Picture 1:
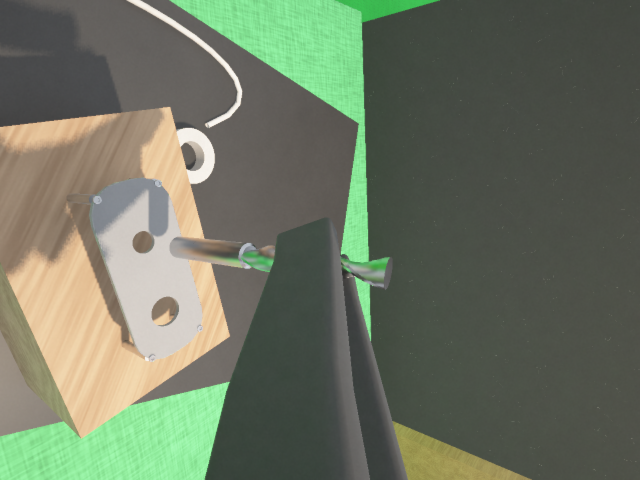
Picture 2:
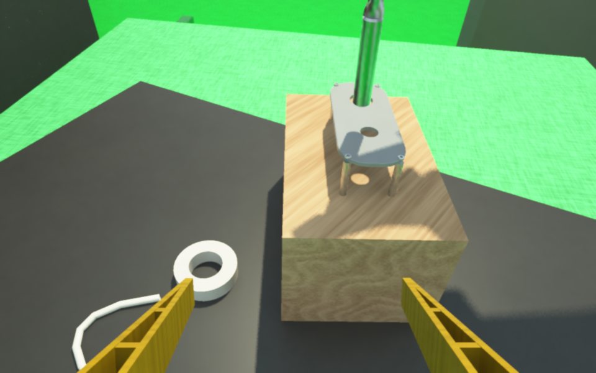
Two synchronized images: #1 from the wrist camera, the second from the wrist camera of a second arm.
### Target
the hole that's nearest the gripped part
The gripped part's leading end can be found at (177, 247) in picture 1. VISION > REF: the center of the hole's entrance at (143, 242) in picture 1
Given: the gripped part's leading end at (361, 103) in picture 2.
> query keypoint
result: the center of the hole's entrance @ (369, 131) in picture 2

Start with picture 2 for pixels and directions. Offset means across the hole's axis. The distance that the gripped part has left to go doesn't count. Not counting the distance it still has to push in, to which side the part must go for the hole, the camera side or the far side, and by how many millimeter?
To the camera side, 1.8 mm.
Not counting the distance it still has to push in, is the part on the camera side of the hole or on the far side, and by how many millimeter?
On the far side, 1.8 mm.
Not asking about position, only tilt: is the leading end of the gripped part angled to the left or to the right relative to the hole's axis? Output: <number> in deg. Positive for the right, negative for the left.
1
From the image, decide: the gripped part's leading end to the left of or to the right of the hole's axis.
left
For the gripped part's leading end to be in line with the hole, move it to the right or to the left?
right
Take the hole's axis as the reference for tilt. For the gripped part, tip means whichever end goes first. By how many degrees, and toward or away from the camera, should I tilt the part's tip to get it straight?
2 degrees, toward the camera.
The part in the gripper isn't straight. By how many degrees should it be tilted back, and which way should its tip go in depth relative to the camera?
2°, tip toward the camera
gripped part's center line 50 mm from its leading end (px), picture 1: (242, 255)
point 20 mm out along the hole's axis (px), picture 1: (163, 246)
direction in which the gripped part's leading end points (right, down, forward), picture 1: [-0.80, -0.06, 0.60]
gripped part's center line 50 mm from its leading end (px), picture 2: (371, 24)
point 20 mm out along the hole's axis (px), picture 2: (374, 105)
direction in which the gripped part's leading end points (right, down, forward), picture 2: [-0.01, 0.73, 0.69]
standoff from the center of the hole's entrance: 19.1 mm
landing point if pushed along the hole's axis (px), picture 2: (357, 128)
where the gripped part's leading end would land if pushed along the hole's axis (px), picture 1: (158, 243)
